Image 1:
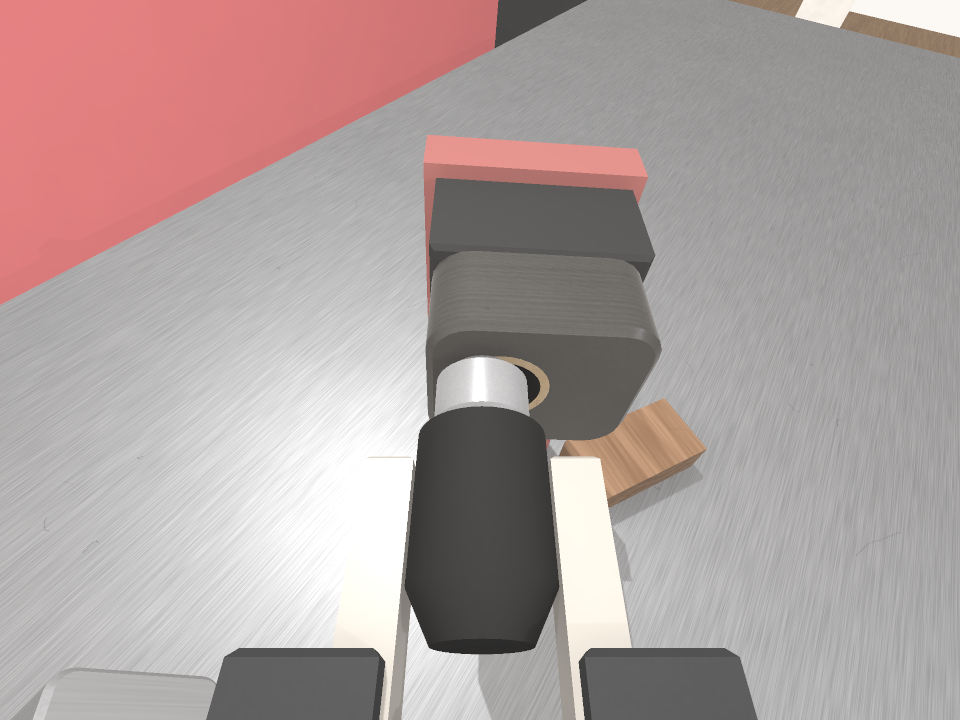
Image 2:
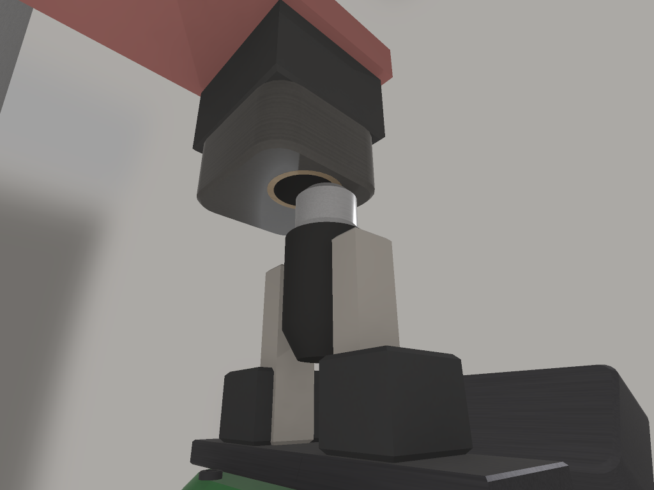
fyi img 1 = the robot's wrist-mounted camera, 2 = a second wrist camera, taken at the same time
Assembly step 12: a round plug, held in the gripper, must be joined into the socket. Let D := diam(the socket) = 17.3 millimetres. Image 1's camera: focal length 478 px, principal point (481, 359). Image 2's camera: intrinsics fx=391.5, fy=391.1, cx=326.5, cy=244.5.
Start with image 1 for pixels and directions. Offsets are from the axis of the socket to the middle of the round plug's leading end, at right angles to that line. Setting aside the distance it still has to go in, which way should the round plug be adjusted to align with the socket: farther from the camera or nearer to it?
Farther
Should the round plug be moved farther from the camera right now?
Yes
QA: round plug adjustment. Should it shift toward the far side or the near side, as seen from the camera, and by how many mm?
Far side, 5.1 mm
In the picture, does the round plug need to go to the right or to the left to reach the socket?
It needs to go to the right.
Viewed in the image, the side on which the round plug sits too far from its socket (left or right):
Left
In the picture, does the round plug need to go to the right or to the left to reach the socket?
It needs to go to the right.
